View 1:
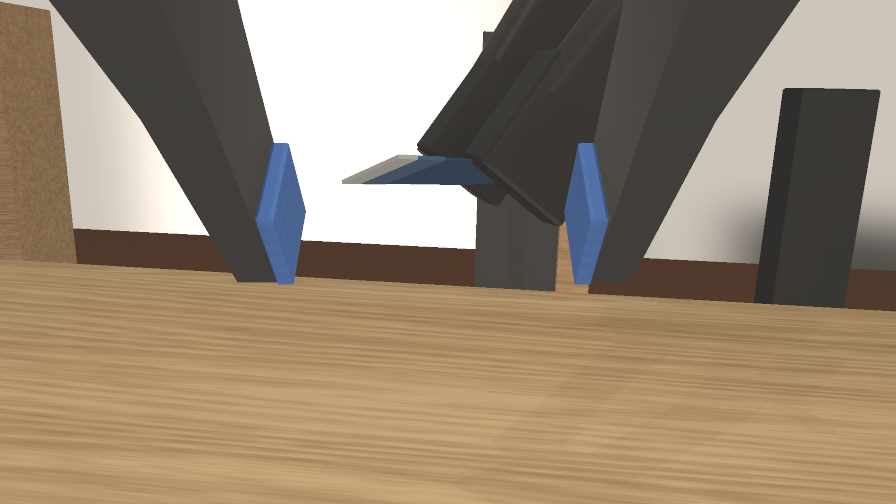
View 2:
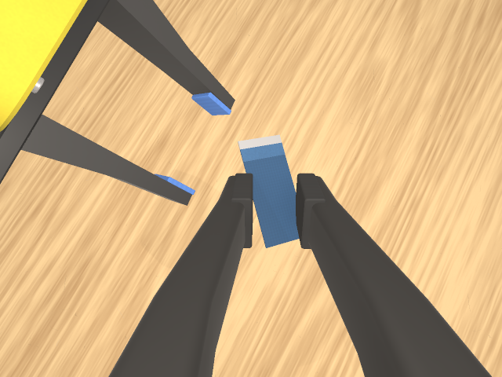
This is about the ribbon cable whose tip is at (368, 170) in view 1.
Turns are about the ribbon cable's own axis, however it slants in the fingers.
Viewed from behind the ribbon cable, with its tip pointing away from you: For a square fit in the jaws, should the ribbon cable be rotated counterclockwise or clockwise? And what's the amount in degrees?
counterclockwise, 19°
